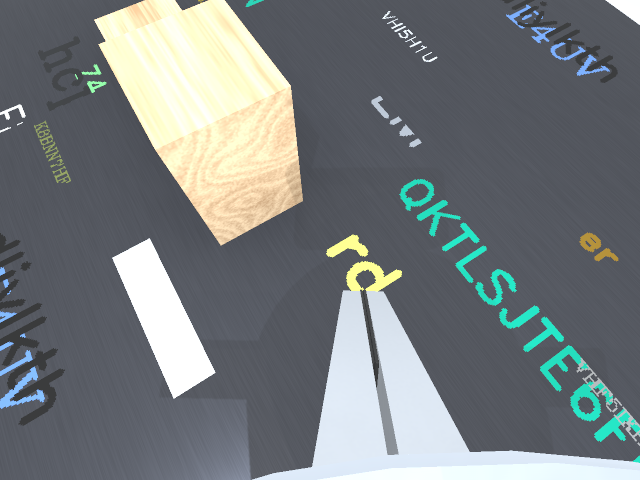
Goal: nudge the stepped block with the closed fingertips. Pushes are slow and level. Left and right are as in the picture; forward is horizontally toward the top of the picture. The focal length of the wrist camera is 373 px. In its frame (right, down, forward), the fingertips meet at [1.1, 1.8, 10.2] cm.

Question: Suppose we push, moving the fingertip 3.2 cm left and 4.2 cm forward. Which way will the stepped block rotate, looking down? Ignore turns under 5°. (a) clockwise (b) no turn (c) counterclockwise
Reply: b
